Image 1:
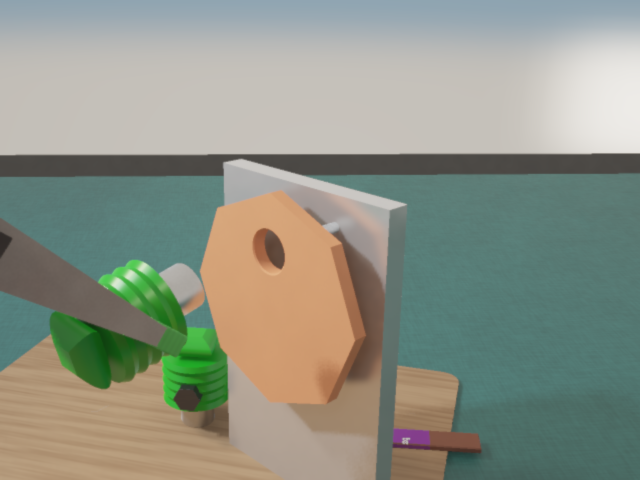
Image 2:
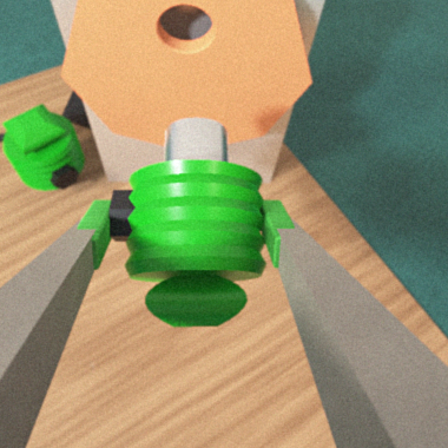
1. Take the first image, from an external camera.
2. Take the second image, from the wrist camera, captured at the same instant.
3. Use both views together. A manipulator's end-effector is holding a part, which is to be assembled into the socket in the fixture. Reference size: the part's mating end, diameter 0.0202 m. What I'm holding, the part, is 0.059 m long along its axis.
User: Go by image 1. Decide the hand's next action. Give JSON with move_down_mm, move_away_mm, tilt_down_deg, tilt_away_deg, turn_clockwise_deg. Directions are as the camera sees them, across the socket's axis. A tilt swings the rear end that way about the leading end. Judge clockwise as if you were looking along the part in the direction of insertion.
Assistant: {"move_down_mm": -2.8, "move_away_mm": 3.5, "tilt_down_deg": -12, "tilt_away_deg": -6, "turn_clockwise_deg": 0}
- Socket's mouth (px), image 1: [268, 251]
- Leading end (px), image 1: [189, 283]
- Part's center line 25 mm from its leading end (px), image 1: [140, 313]
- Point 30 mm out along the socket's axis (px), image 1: [217, 268]
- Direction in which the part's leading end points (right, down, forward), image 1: [0.68, -0.43, 0.59]
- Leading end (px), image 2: [196, 131]
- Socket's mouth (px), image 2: [186, 30]
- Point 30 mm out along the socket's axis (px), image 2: [184, 87]
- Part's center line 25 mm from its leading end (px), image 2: [196, 206]
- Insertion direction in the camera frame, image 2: [-0.03, -0.84, 0.54]
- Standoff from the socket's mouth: 48.2 mm
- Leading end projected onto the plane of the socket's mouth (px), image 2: [197, 33]
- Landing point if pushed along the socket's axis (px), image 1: [274, 256]
